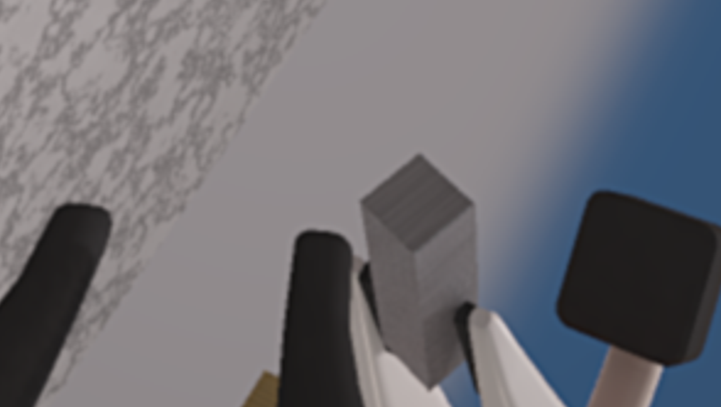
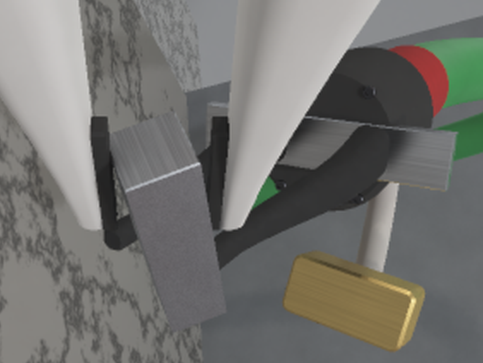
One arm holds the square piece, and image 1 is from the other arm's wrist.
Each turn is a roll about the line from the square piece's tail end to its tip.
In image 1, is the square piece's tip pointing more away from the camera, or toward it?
toward
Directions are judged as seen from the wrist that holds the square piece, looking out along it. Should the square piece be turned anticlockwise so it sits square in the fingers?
no
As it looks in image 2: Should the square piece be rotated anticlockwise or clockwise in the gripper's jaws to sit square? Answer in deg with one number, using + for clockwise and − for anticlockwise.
19
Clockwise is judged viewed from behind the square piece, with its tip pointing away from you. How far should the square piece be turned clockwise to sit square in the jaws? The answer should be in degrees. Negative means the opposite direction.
19
